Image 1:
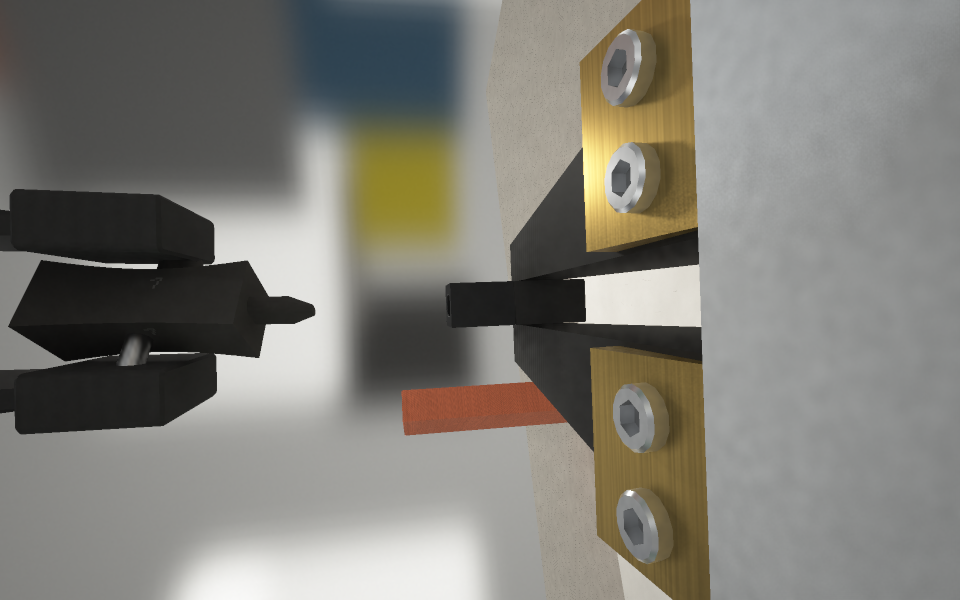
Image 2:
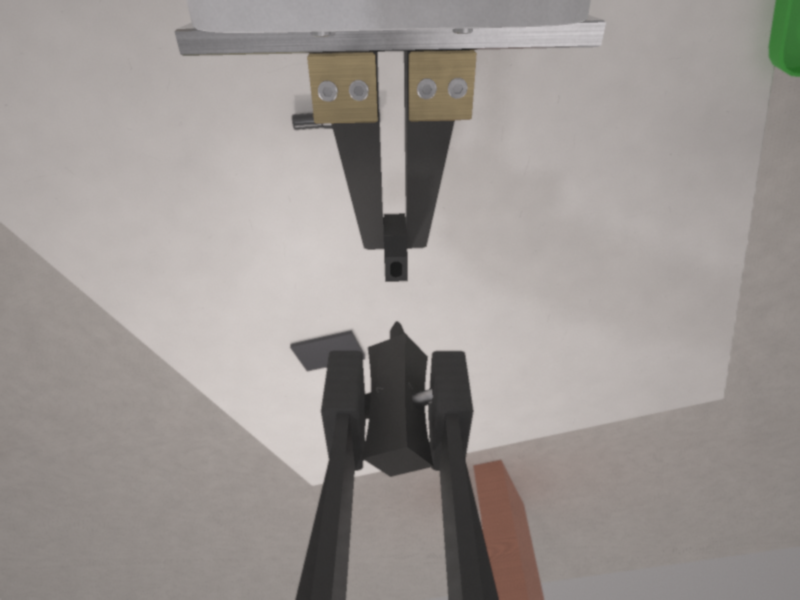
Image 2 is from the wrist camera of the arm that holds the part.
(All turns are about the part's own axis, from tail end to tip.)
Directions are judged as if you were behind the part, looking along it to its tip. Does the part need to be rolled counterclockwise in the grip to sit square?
No

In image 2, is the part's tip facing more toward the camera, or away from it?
Away

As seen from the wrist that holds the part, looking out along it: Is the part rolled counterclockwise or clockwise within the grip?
Counterclockwise

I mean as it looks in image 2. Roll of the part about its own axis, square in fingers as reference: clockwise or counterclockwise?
Counterclockwise

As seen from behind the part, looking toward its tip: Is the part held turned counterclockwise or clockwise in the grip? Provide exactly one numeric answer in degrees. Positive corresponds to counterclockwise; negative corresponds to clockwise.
31
